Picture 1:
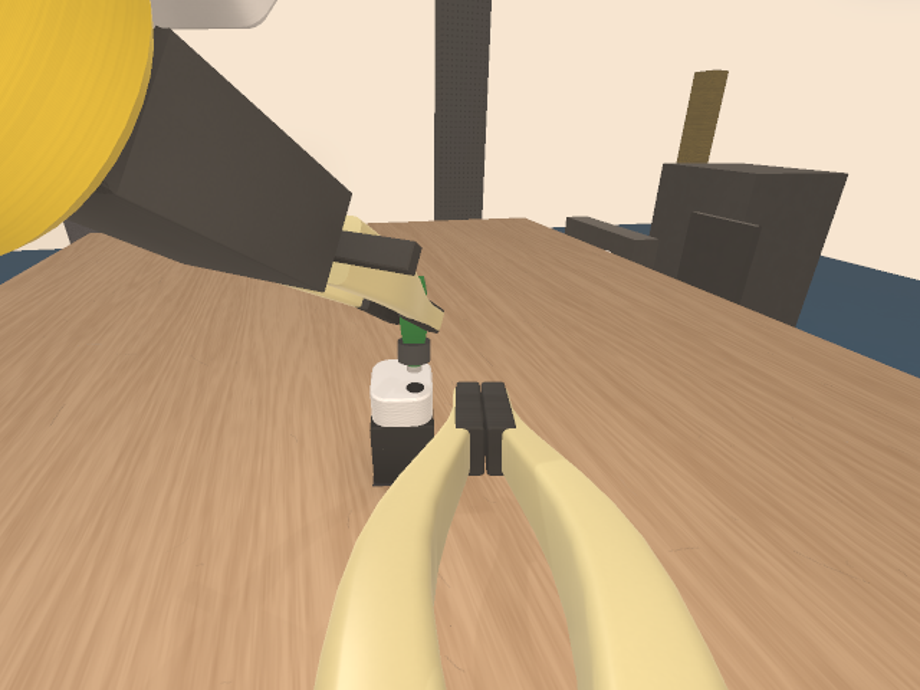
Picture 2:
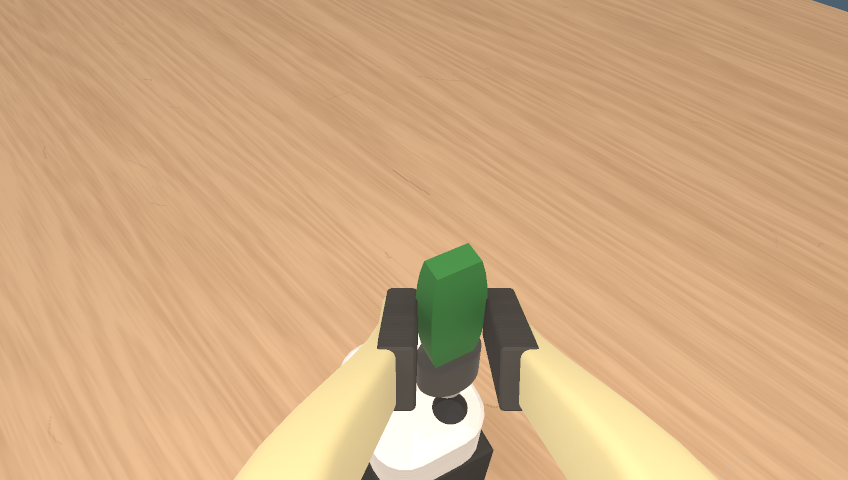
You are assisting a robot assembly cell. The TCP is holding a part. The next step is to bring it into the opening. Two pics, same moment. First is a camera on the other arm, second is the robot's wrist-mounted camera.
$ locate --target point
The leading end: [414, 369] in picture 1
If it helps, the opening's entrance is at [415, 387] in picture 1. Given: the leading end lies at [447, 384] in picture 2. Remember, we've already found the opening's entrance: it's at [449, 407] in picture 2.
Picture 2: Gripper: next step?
Tilt the part's rear end 2 degrees right and 3 degrees towards the camera, pivoting on its leading end. Move the part 1.6 mm right and 1.9 mm towards the camera. Then guide it straight in.
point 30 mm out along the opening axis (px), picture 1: [414, 343]
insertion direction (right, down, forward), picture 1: [-0.04, 0.85, 0.52]
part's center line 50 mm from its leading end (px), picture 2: [452, 277]
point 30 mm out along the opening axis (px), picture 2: [456, 360]
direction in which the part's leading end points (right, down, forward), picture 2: [0.00, 0.66, 0.75]
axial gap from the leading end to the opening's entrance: 11.2 mm
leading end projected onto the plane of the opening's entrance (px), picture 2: [445, 400]
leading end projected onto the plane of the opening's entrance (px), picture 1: [414, 385]
